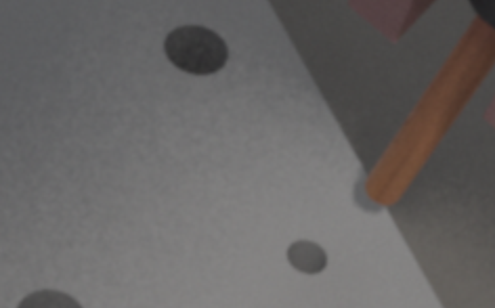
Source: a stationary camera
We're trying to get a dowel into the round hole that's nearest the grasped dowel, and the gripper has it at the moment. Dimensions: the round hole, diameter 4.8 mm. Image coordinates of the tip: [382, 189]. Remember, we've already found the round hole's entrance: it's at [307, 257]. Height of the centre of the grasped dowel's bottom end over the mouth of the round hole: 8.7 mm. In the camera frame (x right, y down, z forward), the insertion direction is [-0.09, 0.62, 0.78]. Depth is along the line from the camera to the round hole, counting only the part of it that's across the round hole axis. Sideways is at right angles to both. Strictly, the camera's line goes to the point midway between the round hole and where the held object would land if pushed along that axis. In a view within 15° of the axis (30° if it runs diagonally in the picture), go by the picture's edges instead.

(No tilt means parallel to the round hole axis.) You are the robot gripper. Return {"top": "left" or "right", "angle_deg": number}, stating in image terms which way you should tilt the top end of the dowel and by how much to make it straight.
{"top": "left", "angle_deg": 5.3}
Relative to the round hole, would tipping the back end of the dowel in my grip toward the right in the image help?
No
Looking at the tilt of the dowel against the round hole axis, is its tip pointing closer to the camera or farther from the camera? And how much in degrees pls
farther, 8.2°
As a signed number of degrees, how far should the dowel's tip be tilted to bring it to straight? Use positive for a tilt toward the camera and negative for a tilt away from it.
+8.2°
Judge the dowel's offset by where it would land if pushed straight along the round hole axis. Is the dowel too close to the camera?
No.
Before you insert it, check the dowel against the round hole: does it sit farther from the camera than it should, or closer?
Farther
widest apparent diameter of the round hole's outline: 42 px
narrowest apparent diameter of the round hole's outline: 32 px
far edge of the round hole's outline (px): [313, 242]
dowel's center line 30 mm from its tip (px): [470, 62]
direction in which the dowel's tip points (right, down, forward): [-0.11, 0.48, 0.87]
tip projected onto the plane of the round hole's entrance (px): [362, 233]
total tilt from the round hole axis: 9.7°
